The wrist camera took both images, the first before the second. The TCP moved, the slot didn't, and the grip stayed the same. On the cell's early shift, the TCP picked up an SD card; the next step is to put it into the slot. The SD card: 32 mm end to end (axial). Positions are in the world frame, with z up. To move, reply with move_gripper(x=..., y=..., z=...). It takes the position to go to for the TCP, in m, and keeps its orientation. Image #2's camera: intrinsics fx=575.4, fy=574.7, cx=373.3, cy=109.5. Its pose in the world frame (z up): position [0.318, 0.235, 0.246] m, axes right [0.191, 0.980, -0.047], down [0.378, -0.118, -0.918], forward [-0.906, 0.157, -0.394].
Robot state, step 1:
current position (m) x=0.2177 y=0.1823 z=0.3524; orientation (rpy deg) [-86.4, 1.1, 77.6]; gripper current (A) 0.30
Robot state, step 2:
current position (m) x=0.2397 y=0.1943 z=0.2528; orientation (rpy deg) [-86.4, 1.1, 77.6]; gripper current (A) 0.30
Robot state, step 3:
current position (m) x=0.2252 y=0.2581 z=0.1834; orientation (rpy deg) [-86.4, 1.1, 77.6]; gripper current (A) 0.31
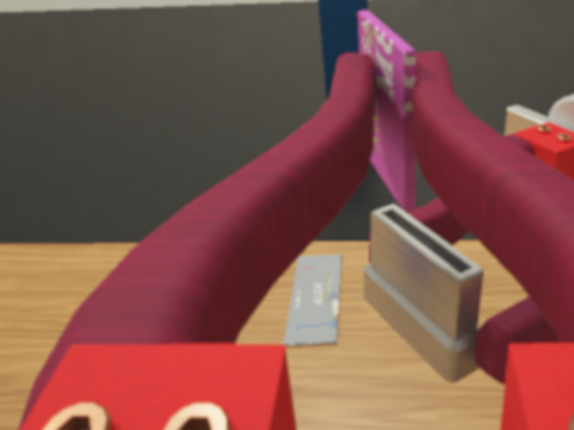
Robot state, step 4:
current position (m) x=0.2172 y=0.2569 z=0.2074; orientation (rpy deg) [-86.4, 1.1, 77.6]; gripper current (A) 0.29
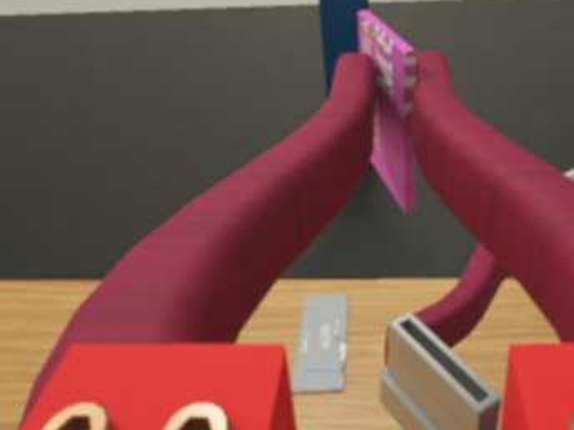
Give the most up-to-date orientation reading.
[-86.4, 1.1, 77.6]
